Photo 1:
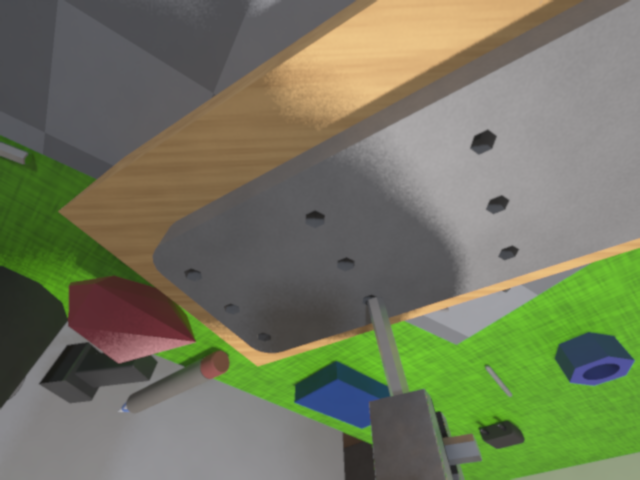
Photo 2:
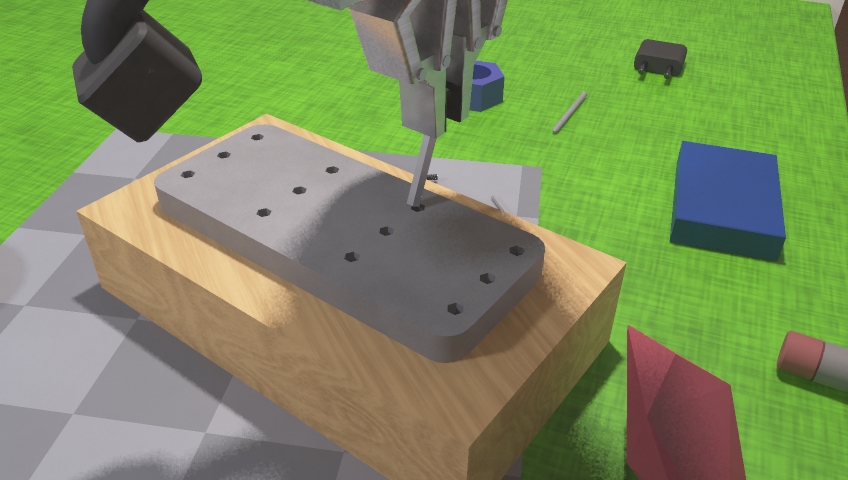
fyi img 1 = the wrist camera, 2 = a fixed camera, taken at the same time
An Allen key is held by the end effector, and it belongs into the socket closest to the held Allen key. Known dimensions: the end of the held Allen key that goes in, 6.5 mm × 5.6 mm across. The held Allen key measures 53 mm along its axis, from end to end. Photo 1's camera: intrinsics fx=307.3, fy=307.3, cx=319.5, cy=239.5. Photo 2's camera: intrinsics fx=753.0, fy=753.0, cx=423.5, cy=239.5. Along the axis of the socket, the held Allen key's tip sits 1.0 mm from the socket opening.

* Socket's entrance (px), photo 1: (370, 300)
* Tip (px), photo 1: (374, 299)
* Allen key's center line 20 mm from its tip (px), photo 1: (389, 353)
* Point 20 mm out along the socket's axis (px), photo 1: (377, 346)
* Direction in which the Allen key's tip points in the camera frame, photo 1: [-0.16, -0.83, 0.53]
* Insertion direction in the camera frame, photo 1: [0.00, -0.62, 0.78]
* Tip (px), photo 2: (413, 204)
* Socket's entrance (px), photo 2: (417, 207)
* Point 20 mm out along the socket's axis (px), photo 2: (418, 168)
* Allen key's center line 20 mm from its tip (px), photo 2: (423, 161)
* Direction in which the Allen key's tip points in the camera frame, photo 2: [-0.24, 0.91, 0.34]
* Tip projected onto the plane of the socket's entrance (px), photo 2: (413, 206)
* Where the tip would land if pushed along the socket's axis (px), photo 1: (374, 297)

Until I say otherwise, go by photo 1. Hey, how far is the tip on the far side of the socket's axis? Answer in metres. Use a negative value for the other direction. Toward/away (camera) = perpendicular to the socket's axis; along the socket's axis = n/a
-0.0014

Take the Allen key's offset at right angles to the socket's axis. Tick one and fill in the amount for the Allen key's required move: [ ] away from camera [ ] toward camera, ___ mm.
Away from camera, 1.4 mm

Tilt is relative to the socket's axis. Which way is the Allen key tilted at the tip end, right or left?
Left

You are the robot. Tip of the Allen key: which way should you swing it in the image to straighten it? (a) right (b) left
a

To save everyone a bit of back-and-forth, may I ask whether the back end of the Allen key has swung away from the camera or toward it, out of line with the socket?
Away

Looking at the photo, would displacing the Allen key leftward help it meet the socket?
Yes

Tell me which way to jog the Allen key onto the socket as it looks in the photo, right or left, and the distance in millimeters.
Left, 1.6 millimeters
